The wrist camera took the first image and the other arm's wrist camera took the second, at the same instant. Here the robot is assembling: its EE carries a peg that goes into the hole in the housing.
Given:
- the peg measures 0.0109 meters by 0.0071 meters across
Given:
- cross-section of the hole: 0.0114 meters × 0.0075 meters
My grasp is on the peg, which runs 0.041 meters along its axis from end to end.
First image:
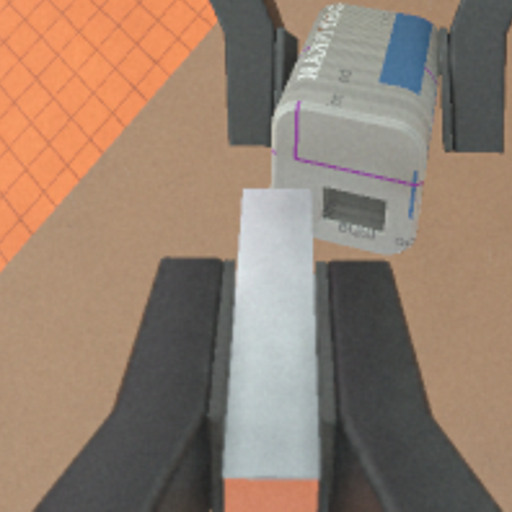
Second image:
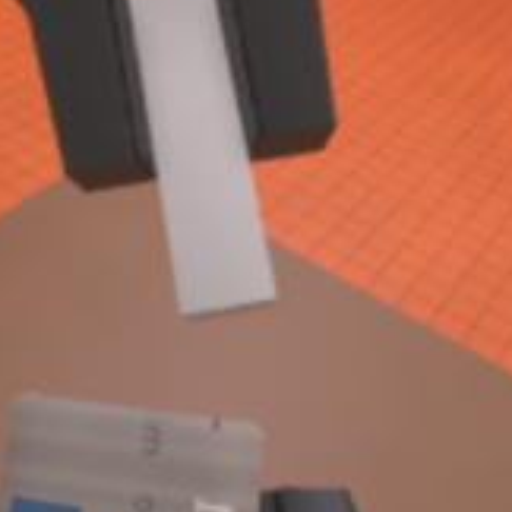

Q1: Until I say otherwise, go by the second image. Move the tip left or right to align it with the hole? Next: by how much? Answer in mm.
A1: Left, 10.3 mm
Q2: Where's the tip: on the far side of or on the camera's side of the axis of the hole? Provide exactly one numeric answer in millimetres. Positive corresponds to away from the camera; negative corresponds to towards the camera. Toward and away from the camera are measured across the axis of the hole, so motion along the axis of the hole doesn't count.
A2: -11.0
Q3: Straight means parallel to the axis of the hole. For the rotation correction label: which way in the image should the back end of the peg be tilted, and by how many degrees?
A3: Right, 15°
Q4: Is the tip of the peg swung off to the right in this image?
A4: Yes.
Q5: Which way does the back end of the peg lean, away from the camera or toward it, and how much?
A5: Away from the camera, 3 degrees.
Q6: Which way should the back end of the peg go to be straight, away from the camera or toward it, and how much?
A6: Toward the camera, 3 degrees.
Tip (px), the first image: (276, 203)
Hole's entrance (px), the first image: (353, 211)
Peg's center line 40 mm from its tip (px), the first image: (271, 481)
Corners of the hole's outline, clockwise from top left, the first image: (323, 188), (386, 202), (383, 234), (321, 219)
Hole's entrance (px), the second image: (134, 407)
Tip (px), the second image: (230, 312)
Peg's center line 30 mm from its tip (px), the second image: (185, 75)
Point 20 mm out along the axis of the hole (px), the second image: (151, 244)
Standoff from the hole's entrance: 11.5 mm
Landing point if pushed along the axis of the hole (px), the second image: (222, 418)
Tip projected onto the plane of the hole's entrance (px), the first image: (294, 154)
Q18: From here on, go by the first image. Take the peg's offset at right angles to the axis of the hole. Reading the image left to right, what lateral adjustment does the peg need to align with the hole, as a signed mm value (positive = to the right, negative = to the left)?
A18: +12.8 mm
